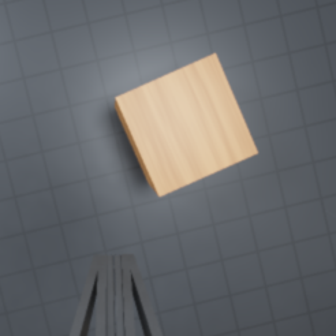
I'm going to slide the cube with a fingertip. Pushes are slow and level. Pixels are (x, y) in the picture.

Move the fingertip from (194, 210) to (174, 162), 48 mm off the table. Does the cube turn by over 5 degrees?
Yes
